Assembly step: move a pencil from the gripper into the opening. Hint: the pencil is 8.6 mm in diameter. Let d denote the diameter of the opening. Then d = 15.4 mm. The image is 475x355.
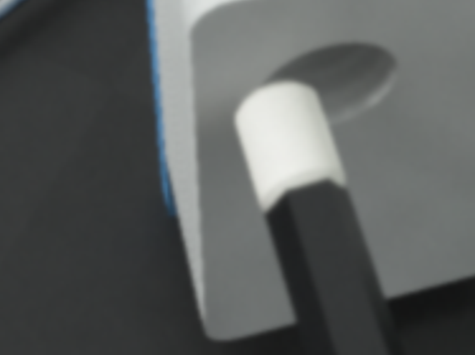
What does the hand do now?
Move the pencil 5.6 mm right. Then push it straight in.

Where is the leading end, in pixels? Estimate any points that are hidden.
(273, 100)

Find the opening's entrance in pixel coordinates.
(327, 87)

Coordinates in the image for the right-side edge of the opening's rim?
(397, 64)

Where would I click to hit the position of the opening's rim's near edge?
(316, 49)

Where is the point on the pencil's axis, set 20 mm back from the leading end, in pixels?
(333, 285)

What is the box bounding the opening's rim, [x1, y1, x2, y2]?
[255, 42, 397, 130]

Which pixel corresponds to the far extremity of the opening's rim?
(337, 123)

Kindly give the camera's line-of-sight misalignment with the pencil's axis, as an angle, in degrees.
61.1 degrees

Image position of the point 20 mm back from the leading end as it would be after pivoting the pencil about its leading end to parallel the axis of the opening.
(327, 285)

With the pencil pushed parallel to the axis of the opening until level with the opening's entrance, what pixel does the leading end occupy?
(273, 98)
